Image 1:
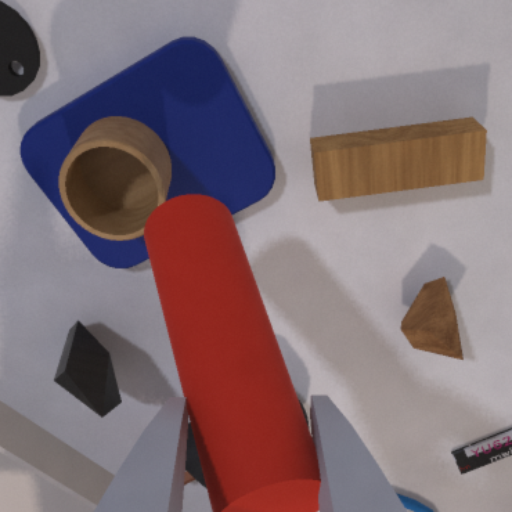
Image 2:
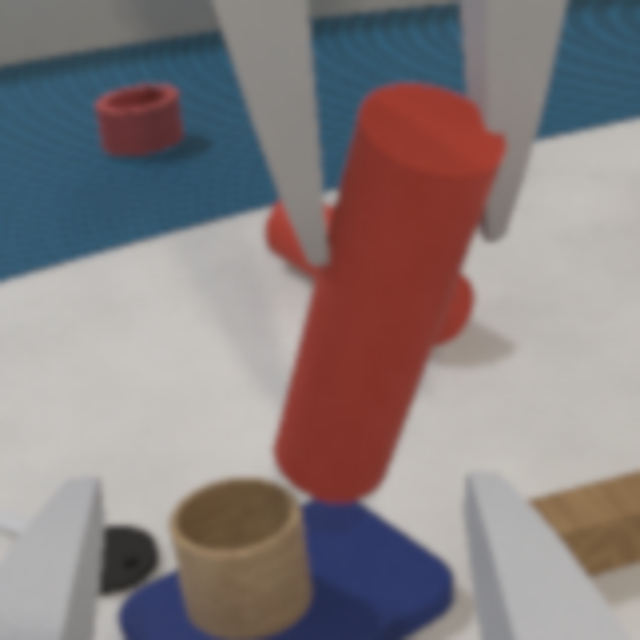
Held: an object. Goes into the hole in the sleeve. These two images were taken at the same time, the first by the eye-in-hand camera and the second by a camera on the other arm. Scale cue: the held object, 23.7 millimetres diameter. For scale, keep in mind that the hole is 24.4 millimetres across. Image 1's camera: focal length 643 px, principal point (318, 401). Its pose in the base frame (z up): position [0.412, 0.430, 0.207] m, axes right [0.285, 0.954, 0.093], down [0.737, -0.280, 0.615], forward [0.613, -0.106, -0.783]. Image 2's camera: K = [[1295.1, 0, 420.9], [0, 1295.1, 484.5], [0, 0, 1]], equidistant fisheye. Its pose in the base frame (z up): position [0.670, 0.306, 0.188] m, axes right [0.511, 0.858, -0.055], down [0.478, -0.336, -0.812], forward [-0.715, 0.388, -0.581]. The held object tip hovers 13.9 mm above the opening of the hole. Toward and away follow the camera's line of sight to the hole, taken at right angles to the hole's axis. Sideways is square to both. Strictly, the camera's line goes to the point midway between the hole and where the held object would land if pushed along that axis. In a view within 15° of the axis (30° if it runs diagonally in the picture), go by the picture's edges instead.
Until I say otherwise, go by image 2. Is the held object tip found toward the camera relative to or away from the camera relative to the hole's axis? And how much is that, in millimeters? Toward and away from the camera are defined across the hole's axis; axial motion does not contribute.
4.2 mm toward
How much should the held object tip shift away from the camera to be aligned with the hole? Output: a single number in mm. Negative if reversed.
+4.2
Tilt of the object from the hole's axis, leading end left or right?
Left
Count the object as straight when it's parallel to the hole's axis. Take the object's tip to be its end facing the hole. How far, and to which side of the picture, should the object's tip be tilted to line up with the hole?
14° to the right
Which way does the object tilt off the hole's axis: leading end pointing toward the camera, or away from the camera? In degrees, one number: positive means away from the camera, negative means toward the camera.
+18
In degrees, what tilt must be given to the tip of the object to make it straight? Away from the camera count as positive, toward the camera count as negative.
-18°
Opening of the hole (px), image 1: (112, 192)
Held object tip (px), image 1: (189, 231)
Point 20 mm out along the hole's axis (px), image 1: (99, 222)
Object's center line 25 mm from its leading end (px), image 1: (211, 300)
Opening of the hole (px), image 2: (234, 514)
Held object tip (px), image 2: (331, 455)
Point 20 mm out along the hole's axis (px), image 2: (220, 434)
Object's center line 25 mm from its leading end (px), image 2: (357, 371)
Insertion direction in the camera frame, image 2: [0.05, 0.81, 0.58]
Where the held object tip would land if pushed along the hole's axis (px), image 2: (337, 511)
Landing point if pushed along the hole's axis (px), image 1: (193, 211)
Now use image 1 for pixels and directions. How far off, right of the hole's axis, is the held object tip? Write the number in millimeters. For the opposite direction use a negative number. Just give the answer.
+21.5
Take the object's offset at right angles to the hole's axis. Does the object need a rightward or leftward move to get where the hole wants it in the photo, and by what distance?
Leftward, 21.5 mm
